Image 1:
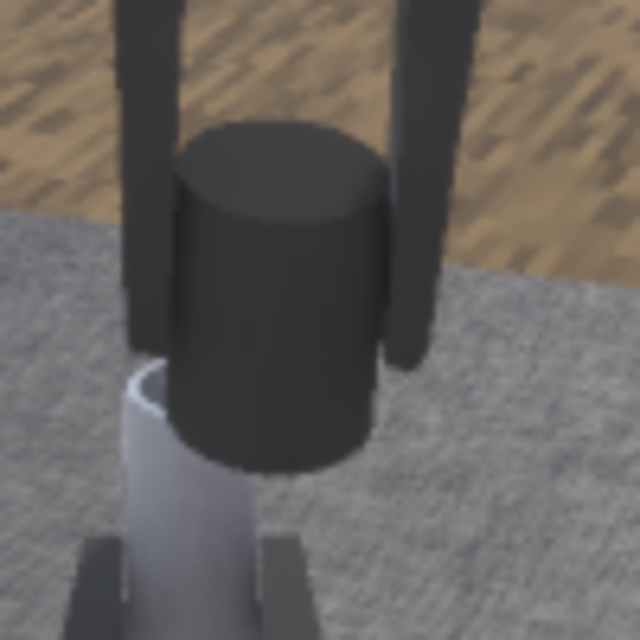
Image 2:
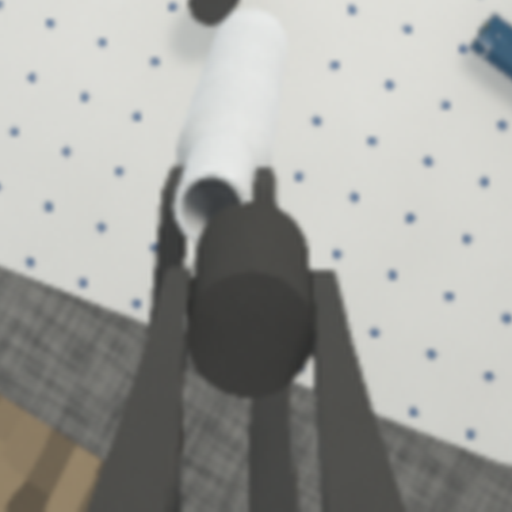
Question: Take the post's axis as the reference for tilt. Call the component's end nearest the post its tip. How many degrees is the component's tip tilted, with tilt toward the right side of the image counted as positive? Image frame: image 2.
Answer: -4°
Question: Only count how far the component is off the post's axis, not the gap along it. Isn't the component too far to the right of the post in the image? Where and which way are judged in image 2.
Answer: Yes
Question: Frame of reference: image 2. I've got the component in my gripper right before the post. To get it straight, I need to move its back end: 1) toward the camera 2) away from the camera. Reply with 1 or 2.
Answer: 1
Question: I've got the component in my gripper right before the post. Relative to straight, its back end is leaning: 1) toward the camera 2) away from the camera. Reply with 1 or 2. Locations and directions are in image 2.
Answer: 2
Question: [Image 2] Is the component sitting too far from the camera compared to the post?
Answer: Yes
